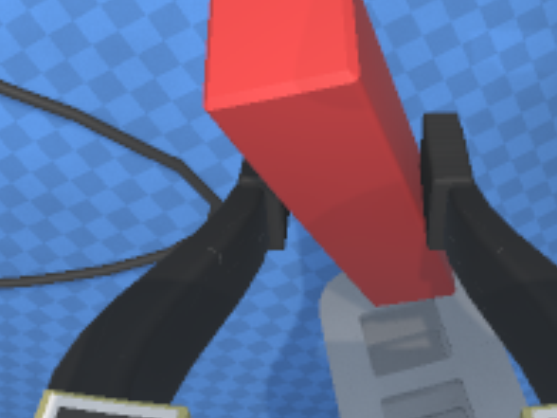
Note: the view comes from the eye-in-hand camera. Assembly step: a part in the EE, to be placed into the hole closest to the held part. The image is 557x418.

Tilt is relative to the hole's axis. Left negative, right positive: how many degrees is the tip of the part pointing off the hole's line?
7.5°

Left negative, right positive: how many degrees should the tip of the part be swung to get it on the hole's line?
-7.5°

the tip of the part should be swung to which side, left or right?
left

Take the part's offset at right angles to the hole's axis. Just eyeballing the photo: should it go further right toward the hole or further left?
It should go further left.

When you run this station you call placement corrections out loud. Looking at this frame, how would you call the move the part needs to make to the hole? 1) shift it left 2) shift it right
1

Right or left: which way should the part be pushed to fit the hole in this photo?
It should be pushed to the left.

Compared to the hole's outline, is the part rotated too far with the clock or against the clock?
with

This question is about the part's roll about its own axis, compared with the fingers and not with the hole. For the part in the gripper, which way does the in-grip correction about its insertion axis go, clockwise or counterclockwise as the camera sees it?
clockwise

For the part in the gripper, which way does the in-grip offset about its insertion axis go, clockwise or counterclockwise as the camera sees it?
counterclockwise

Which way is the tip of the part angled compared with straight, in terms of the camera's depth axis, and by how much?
Away from the camera, 19.4°

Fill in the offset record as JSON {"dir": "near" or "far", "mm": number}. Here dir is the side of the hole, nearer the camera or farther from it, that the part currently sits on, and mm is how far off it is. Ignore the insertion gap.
{"dir": "far", "mm": 4.9}

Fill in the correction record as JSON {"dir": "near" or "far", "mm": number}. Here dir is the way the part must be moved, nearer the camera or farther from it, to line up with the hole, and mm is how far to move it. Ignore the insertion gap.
{"dir": "near", "mm": 4.9}

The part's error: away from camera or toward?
Away from the camera.
